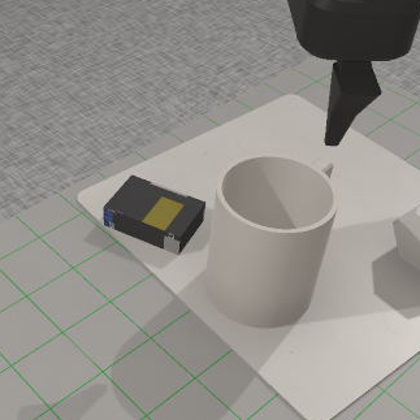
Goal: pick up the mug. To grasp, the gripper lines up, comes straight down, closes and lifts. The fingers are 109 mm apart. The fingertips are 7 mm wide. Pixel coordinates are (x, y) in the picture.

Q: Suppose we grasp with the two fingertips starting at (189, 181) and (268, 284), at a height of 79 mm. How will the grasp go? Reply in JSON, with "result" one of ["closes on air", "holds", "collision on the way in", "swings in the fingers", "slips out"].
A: {"result": "slips out"}
